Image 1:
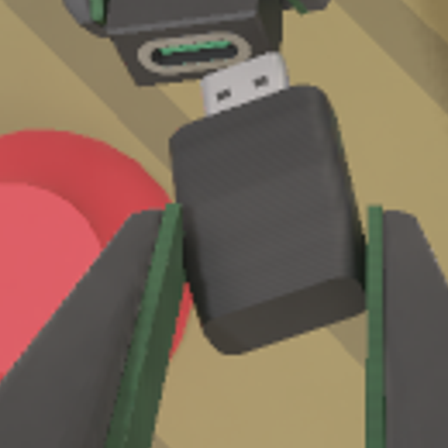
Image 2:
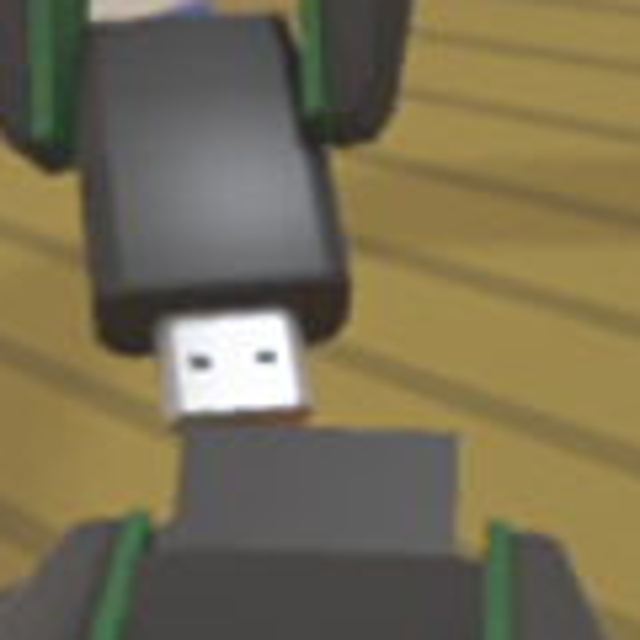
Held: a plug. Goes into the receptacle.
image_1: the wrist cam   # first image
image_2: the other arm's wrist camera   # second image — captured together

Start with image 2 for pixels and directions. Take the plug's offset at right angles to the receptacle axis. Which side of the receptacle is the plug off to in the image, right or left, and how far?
Left, 5 mm

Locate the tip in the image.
(239, 422)

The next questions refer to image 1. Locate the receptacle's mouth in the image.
(194, 53)

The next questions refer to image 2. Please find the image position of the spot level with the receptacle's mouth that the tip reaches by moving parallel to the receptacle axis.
(235, 465)

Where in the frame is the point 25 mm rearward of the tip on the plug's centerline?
(190, 82)

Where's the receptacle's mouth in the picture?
(325, 469)

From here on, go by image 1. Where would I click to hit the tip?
(242, 70)

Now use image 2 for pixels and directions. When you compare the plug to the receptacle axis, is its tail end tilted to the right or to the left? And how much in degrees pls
Left, 11.8°

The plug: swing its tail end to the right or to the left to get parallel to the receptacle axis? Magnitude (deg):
Right, 11.8°

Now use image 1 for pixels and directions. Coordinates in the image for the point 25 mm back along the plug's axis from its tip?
(281, 290)

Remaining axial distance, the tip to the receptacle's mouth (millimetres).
3 mm

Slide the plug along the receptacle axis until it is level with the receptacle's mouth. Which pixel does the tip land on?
(244, 46)

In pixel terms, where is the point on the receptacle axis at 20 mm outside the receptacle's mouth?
(176, 233)

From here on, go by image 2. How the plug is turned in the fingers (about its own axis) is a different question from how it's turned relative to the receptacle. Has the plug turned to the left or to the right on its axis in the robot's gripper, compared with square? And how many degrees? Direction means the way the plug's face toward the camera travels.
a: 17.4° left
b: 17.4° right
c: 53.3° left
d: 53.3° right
b

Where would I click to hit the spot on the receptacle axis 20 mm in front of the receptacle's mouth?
(346, 193)

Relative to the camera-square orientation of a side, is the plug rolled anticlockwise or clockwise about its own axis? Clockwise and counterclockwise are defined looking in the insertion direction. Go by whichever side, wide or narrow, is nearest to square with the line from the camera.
Anticlockwise

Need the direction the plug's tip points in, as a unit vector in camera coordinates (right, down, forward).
[0.19, 0.85, -0.48]

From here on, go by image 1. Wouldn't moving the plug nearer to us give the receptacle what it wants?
No

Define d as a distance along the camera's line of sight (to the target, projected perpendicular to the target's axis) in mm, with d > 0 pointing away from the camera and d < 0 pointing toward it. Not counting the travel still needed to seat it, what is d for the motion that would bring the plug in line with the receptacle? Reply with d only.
2
